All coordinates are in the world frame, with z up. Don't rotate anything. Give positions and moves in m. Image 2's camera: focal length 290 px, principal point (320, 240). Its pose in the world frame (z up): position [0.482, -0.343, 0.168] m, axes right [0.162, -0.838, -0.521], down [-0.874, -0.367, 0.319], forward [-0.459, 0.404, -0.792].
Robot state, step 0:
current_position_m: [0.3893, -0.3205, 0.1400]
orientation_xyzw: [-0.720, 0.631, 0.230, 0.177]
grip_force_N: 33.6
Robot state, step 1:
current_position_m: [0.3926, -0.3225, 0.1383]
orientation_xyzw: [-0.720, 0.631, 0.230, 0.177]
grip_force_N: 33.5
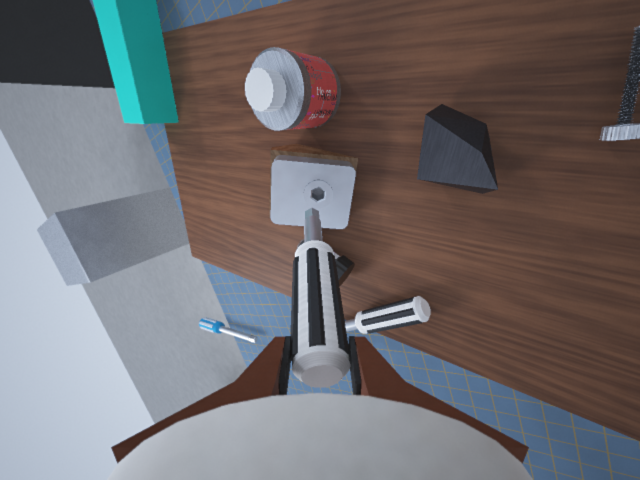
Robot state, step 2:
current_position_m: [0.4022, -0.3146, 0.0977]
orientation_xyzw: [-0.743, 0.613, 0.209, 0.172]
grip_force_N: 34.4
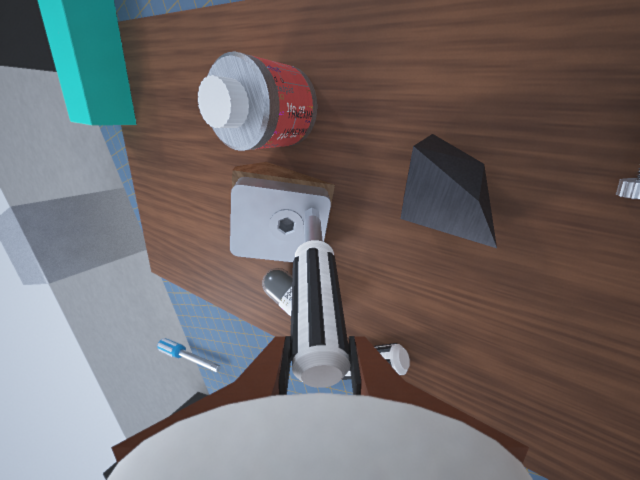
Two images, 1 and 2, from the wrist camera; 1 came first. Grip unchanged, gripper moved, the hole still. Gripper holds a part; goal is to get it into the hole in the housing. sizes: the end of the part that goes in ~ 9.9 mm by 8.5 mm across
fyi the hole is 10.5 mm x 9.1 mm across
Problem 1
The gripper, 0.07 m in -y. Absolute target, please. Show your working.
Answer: Now at [0.4022, -0.3146, 0.0977]
Move by [0.0000, -0.0700, 0.0000]
x: 0.4022 + 0.0000 = 0.4022
y: -0.3146 - 0.0700 = -0.3846
z: 0.0977 + 0.0000 = 0.0977
So: [0.4022, -0.3846, 0.0977]
